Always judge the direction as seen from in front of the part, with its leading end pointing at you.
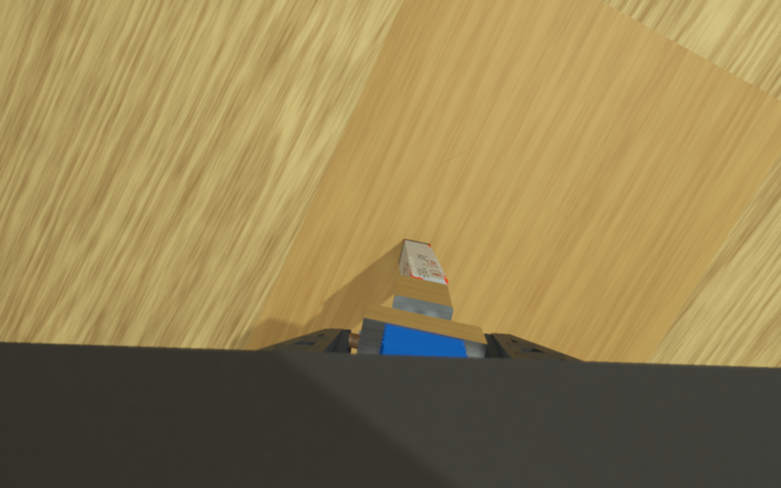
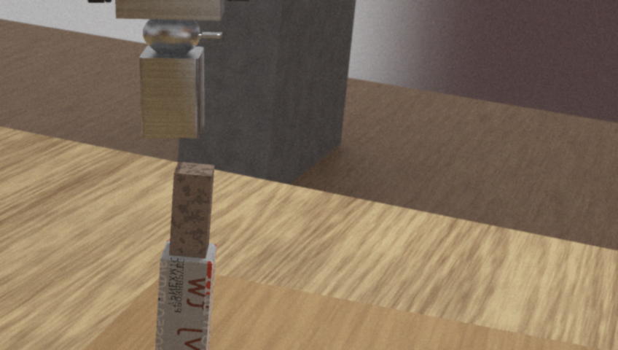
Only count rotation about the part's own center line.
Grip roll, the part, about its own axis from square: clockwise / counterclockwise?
counterclockwise

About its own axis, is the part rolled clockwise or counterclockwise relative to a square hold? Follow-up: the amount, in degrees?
11.1 deg counterclockwise
